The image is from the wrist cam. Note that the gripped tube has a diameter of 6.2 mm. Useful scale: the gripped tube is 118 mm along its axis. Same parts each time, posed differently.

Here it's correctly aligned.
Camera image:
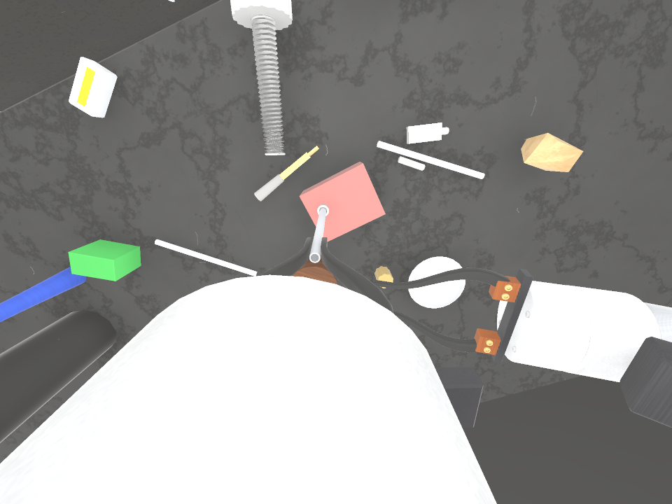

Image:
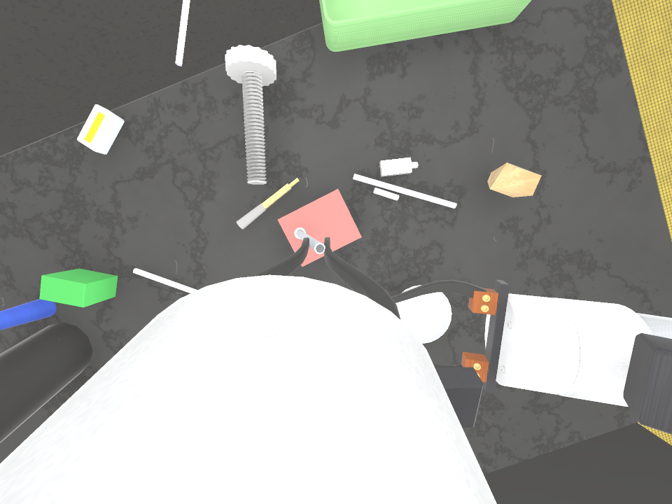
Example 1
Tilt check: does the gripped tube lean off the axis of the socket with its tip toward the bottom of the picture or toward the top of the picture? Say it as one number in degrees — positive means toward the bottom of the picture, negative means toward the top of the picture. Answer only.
-2

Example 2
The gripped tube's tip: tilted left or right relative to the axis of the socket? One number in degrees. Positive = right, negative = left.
-13

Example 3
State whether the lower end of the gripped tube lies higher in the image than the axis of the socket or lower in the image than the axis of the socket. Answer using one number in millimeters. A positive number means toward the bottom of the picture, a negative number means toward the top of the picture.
-0.1

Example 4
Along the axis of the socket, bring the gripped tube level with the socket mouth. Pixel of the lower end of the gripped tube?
x=300, y=233

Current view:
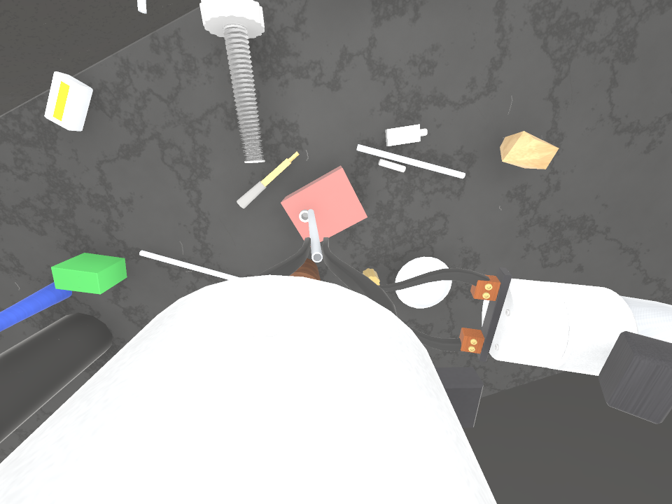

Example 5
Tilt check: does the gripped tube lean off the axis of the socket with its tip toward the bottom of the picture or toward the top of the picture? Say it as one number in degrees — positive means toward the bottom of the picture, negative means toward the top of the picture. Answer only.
0

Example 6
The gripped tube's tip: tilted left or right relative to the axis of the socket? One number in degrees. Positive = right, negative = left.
-5

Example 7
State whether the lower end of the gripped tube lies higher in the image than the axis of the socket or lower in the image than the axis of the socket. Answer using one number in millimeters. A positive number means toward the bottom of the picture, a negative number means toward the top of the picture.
-4.4

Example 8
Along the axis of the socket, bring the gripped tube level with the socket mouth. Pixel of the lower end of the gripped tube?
x=310, y=212

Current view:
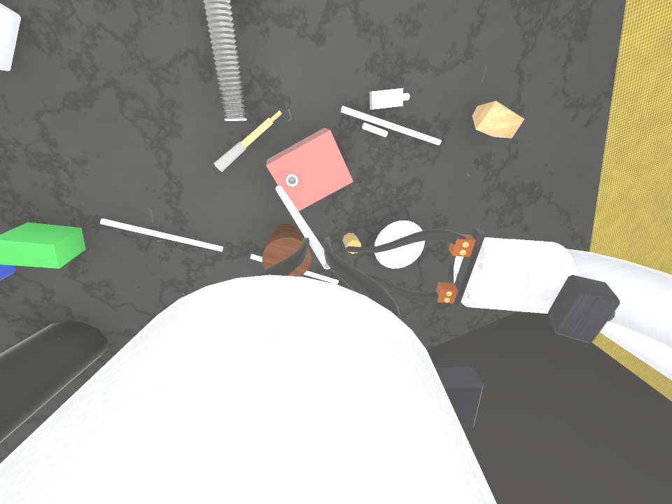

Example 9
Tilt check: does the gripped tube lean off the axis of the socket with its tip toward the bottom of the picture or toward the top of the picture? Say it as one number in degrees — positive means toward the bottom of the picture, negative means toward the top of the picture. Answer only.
-8

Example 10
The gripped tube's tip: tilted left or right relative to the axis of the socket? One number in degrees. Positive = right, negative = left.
-13

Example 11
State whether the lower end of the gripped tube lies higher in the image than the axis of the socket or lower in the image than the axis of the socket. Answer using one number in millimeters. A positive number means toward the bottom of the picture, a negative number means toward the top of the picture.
+2.9

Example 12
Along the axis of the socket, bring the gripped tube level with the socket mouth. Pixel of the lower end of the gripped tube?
x=278, y=184

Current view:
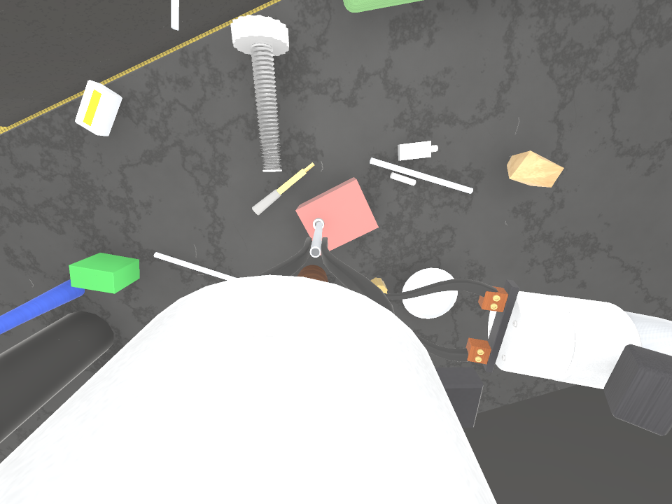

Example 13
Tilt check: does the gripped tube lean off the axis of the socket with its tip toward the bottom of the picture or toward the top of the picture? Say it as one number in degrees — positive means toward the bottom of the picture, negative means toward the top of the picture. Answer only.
+6

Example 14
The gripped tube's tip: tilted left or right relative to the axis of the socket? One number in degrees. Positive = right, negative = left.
-1

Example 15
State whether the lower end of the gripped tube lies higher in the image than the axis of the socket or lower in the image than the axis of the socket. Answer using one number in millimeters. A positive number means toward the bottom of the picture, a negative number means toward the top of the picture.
-1.4

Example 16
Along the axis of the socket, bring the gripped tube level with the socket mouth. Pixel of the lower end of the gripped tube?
x=319, y=223

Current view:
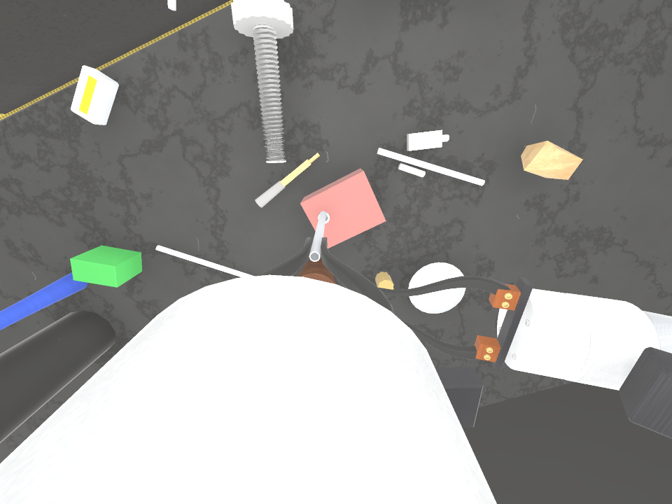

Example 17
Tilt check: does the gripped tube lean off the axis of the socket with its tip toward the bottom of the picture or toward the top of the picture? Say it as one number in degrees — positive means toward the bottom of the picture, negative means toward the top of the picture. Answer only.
+2

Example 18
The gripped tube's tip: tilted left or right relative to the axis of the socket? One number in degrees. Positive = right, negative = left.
0

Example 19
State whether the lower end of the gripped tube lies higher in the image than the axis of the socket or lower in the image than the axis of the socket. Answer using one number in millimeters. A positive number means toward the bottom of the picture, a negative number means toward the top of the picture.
-3.9

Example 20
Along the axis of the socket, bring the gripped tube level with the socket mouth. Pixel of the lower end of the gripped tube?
x=323, y=214

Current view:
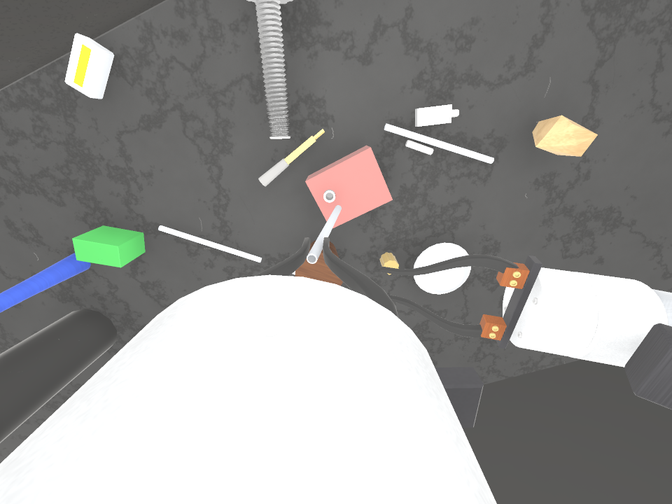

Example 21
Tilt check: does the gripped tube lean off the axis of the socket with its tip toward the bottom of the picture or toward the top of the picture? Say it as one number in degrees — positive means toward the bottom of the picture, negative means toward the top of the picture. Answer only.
+1

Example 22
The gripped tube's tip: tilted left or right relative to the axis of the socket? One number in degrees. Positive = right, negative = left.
+8

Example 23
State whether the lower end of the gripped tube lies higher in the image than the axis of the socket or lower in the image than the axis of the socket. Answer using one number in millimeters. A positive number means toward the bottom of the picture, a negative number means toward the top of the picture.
+10.3

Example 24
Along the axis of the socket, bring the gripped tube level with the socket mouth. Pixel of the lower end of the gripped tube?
x=338, y=207

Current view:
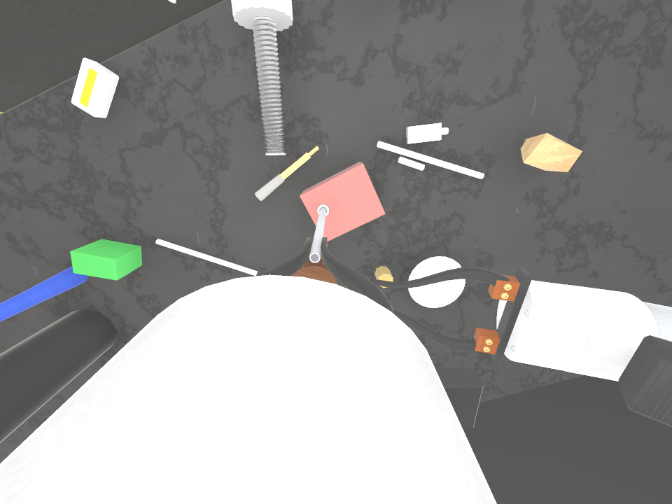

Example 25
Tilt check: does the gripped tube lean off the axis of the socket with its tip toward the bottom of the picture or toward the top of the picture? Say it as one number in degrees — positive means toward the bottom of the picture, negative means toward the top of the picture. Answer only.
0

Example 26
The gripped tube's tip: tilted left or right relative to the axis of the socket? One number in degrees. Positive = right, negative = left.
0

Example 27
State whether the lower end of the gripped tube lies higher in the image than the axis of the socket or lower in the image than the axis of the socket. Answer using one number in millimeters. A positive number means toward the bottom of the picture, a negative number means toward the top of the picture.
0.0

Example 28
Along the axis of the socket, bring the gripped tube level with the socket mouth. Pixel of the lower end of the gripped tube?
x=323, y=210
